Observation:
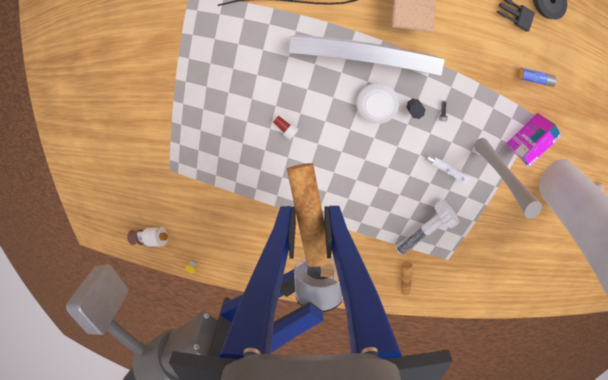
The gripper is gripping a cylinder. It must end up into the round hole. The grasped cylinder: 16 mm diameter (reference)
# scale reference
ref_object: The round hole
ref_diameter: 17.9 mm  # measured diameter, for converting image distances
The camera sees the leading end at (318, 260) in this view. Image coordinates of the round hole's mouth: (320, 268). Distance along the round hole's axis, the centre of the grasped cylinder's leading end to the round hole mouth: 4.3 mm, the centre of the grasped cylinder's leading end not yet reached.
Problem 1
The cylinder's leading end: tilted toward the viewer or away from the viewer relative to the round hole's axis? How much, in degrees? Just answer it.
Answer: 14 deg toward
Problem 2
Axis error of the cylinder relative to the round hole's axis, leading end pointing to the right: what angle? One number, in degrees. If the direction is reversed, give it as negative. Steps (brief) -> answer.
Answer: Leading end at (318, 260)
50 mm back along its center line: (303, 185)
If it were straight, that would be at (319, 191)
The difference has a component of 16.3 px to the left
At about 1.74 px/mm, that's 16.3 / 1.74 = 9.4 mm
Its rear end leans asin(9.4 / 50) = 11° that way, so its leading end points to the right
So: 11
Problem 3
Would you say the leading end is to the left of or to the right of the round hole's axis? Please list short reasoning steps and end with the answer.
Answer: Leading end at (318, 260), round hole at (320, 268)
Gap along the axis ≈ 4.3 mm
Pushed straight in, it lands at (318, 265)
Its miss has a component of 1.6 px to the left
Scale that way ≈ 1.55 px/mm
Offset = 1.6 / 1.55 = 1.0 mm
So: left
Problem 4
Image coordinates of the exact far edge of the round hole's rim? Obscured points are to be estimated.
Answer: (320, 260)
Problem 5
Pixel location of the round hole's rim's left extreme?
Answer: (306, 268)
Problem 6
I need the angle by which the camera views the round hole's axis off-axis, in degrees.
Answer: 48
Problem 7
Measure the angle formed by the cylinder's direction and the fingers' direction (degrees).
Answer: 104
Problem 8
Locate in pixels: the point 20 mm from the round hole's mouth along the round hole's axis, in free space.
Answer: (320, 244)
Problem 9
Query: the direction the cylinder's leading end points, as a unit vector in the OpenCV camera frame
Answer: [0.19, 0.96, 0.21]
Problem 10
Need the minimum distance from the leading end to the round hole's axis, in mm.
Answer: 3.3
